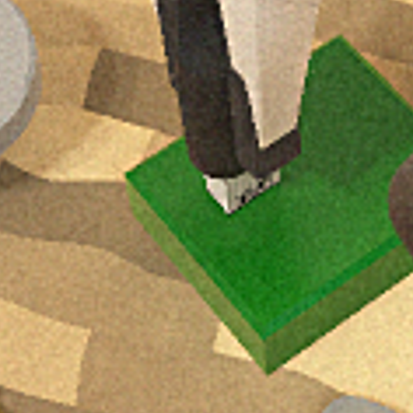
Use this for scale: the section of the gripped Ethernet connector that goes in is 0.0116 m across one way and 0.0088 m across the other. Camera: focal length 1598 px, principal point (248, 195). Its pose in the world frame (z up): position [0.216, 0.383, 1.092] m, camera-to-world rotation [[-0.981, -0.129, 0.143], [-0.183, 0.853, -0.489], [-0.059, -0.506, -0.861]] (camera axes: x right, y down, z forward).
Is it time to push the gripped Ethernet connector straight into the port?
Yes. It's lined up and straight, so slide it straight in.
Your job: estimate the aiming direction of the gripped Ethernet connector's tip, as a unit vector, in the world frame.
[-0.01, 0.00, -1.00]
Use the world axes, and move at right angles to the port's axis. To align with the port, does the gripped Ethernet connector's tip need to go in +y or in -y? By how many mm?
0 mm
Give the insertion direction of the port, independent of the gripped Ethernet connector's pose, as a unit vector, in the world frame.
[0.00, 0.00, -1.00]
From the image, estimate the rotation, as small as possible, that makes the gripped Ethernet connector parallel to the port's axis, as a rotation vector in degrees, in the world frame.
[0, 0, 0]
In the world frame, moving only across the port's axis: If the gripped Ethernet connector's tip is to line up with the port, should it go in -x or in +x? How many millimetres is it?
0 mm
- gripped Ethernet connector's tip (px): (244, 184)
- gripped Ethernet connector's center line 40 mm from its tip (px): (227, 55)
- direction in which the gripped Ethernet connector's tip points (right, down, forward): [0.06, 0.51, 0.86]
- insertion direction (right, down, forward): [0.06, 0.51, 0.86]
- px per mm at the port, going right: 5.5
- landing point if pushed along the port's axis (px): (244, 185)
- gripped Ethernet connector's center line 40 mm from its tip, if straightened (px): (228, 56)
